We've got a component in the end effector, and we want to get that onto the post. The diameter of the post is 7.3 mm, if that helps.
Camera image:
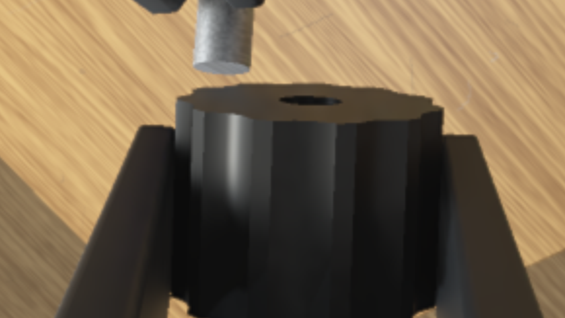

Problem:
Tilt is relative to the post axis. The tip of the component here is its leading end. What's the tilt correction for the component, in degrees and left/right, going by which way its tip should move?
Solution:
2° right

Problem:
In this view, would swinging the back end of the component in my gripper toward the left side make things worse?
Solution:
No

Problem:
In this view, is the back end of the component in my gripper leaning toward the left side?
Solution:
No

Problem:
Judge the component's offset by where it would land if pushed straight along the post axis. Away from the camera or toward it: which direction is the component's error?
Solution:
Toward the camera.

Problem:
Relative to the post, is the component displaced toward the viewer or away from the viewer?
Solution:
Toward the viewer

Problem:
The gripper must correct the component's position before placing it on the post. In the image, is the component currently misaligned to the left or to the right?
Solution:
To the right

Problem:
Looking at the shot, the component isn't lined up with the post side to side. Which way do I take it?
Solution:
Left

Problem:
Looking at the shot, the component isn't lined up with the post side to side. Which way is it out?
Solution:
Right

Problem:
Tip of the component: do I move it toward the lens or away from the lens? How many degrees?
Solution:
Away from the lens, 20°
